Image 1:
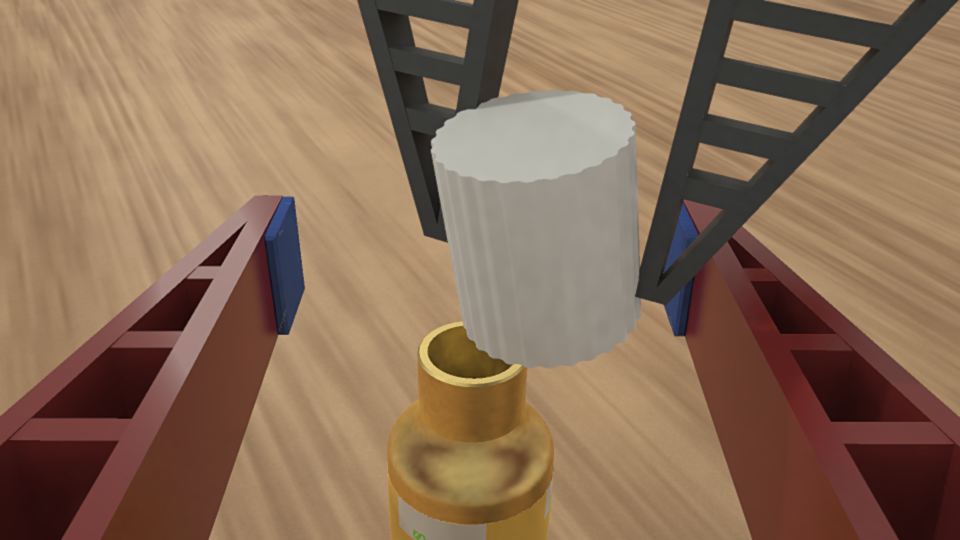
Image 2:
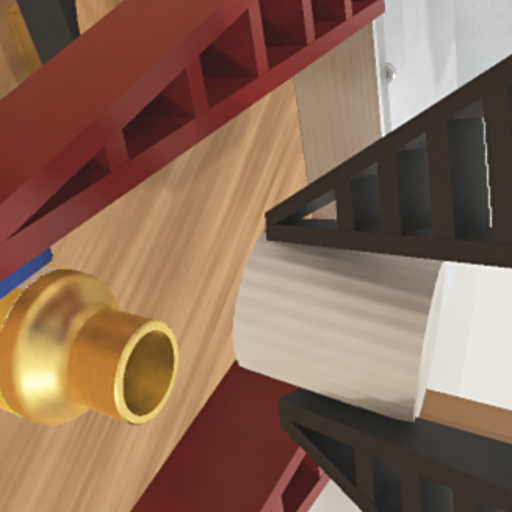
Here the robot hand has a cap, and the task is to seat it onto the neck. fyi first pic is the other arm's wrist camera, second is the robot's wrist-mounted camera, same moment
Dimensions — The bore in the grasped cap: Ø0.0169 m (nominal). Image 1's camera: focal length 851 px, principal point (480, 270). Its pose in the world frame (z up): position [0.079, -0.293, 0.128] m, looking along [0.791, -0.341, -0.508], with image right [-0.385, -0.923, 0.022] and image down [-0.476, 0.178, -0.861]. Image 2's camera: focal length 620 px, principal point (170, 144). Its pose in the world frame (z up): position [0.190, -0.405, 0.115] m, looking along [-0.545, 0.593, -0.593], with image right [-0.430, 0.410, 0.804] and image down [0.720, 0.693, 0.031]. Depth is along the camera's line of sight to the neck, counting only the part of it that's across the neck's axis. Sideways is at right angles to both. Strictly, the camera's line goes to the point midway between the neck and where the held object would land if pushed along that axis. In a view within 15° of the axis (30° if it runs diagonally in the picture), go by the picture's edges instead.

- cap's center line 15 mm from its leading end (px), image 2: (370, 324)
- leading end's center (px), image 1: (550, 308)
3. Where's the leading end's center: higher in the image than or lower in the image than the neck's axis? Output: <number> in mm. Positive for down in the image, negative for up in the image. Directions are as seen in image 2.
-14.4
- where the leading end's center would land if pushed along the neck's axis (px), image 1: (543, 407)
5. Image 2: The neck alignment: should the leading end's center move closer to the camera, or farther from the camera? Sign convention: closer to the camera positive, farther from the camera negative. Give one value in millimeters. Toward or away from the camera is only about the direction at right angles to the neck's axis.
2.0
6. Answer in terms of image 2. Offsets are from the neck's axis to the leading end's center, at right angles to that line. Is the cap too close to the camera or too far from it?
Too far
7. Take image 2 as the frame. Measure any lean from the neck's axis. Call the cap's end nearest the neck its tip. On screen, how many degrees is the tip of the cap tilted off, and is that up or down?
3°, up
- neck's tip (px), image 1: (472, 350)
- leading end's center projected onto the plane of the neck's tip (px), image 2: (179, 278)
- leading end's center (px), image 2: (262, 294)
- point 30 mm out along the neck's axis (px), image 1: (477, 142)
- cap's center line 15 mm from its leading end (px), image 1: (538, 195)
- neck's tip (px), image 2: (149, 372)
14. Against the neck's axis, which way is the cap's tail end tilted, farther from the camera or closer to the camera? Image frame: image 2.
farther
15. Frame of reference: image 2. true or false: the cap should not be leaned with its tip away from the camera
false
